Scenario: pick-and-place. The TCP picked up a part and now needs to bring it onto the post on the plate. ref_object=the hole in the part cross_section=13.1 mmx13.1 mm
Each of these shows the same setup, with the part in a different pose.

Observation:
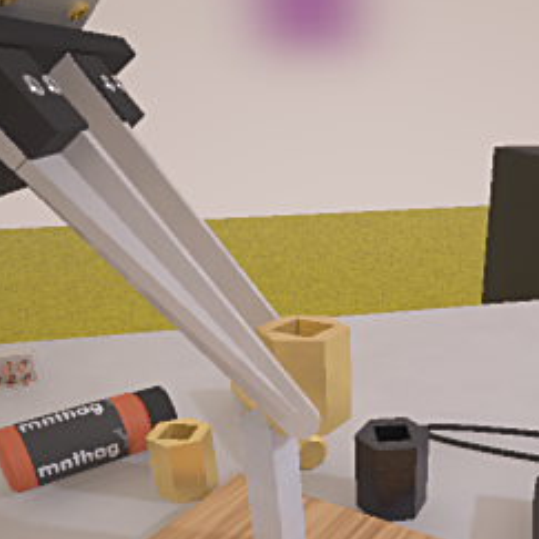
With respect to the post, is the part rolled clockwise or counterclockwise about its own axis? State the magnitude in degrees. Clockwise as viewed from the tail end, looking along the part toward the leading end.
clockwise, 0.1°
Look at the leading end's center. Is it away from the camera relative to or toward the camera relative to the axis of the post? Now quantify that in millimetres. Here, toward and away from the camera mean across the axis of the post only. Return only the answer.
toward, 8.1 mm
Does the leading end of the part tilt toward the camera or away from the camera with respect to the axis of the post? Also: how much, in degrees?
toward, 1.8°
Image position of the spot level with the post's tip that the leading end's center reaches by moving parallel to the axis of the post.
(307, 420)
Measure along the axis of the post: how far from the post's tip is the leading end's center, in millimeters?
0.6 mm

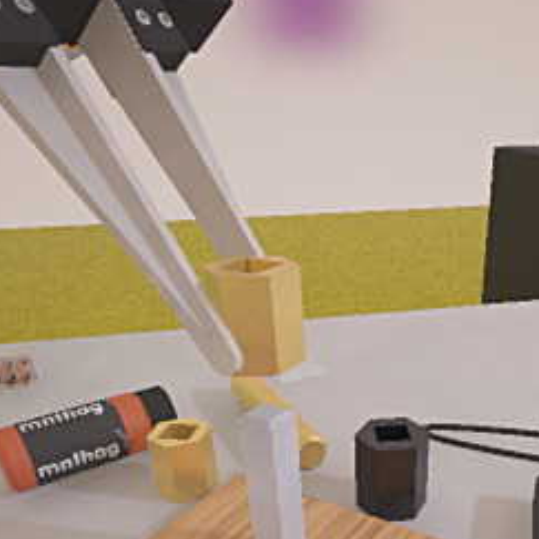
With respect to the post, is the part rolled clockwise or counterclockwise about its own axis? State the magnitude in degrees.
0.0°
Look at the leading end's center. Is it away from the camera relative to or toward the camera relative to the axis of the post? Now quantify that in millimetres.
0.0 mm
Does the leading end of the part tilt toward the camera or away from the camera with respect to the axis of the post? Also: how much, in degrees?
0.0°
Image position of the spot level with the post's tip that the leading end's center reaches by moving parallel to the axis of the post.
(266, 411)
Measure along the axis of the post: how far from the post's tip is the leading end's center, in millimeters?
16.0 mm

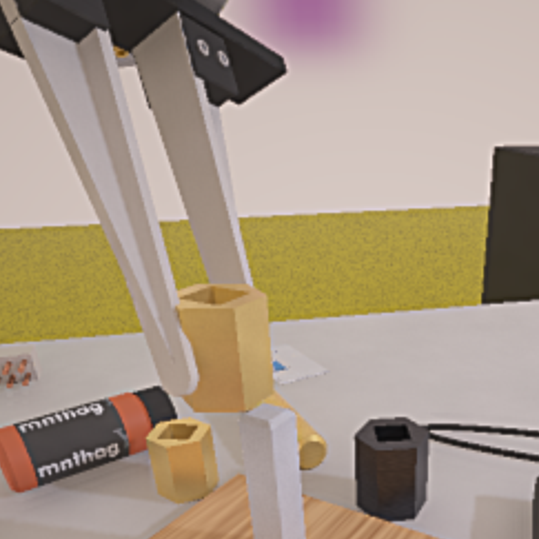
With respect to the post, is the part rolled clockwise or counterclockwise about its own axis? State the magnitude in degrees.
counterclockwise, 1.8°
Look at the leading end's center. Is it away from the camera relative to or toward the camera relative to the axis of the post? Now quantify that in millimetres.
toward, 11.3 mm
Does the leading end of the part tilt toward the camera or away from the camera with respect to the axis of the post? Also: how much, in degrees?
toward, 0.2°
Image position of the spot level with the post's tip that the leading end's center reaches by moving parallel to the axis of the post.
(232, 433)
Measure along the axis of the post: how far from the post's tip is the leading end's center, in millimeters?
11.9 mm

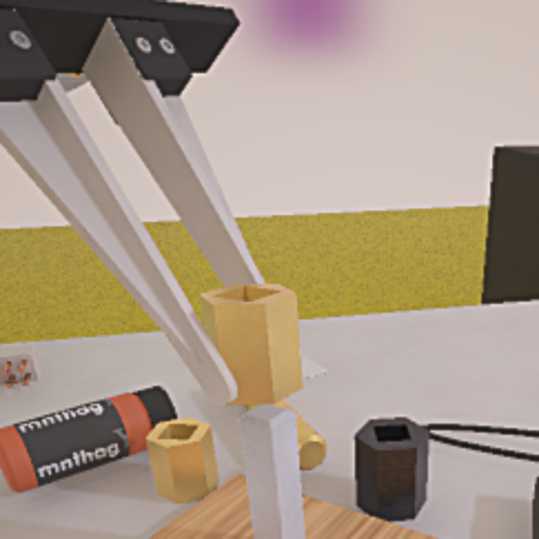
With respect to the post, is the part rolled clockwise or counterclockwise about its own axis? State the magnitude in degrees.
clockwise, 1.6°
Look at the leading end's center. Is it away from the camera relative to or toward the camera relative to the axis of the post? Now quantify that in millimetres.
toward, 5.4 mm
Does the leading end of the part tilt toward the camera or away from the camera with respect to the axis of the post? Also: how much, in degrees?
toward, 2.6°
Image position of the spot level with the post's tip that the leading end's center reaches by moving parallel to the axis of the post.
(261, 420)
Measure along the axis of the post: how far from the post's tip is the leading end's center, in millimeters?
9.8 mm

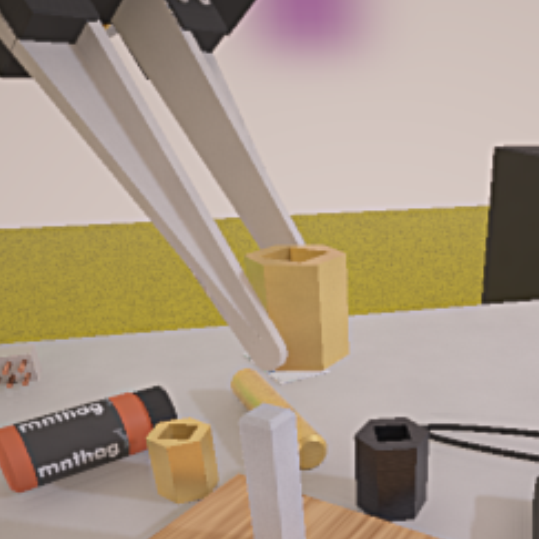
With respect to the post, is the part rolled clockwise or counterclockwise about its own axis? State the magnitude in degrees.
counterclockwise, 0.1°
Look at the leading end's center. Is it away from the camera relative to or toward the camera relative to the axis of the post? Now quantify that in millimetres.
toward, 8.6 mm
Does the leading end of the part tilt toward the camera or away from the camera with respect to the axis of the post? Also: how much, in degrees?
0.0°
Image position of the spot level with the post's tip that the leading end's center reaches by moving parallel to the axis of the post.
(306, 421)
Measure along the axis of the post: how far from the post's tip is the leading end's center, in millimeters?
20.2 mm

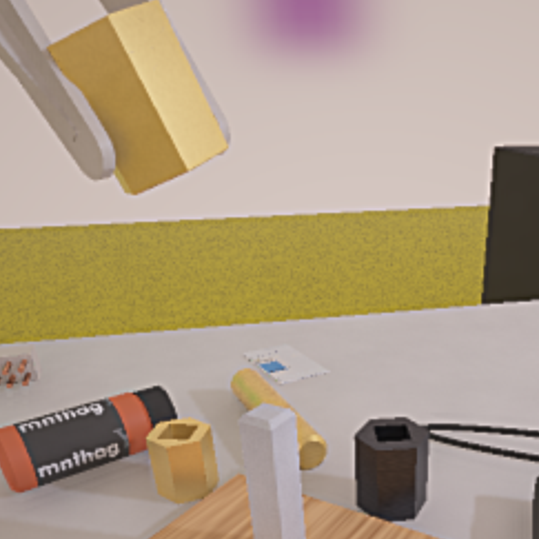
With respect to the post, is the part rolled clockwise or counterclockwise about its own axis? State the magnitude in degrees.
clockwise, 3.0°
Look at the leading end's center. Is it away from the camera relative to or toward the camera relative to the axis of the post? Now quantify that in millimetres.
toward, 18.5 mm
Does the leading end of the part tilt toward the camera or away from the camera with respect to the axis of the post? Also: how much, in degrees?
away, 0.4°
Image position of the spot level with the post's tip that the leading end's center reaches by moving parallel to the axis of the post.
(219, 447)
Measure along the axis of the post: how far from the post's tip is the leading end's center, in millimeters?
68.0 mm

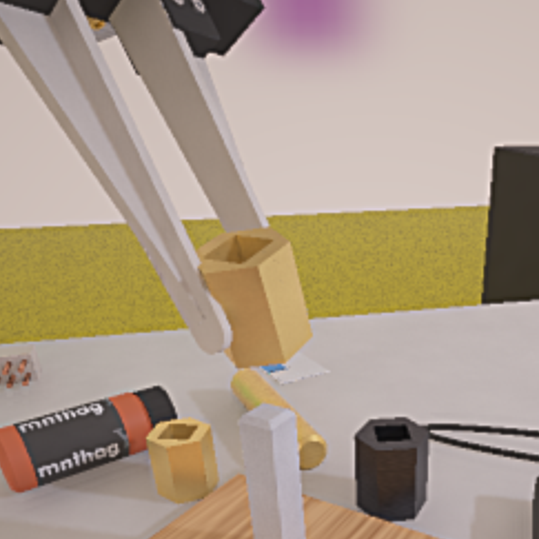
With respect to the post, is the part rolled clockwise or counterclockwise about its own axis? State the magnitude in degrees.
clockwise, 1.6°
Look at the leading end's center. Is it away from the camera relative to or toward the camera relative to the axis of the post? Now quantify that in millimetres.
toward, 6.4 mm
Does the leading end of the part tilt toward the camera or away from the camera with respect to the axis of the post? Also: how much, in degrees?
away, 10.7°
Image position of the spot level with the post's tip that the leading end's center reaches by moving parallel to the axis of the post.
(274, 420)
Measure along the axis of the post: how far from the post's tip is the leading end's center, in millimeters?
23.6 mm

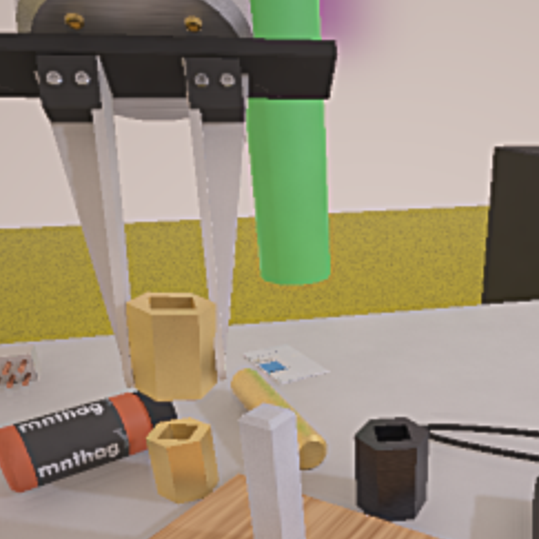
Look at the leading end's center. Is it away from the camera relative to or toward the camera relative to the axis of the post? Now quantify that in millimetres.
away, 23.2 mm
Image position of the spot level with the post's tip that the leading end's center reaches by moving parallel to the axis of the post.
(176, 391)
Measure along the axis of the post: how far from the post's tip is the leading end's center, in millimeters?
1.6 mm
